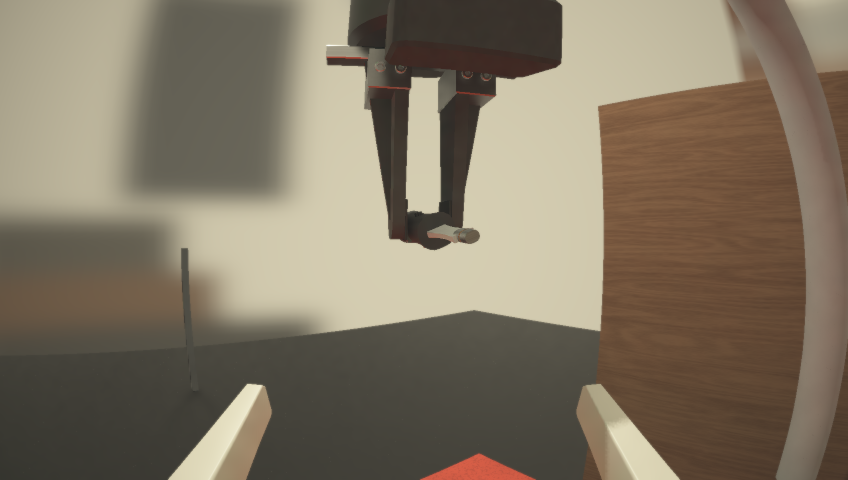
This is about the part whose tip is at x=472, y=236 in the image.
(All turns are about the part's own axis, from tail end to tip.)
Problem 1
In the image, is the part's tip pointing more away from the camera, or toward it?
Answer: toward
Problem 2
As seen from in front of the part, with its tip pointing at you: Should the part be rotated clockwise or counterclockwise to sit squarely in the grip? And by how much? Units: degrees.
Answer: 22° clockwise
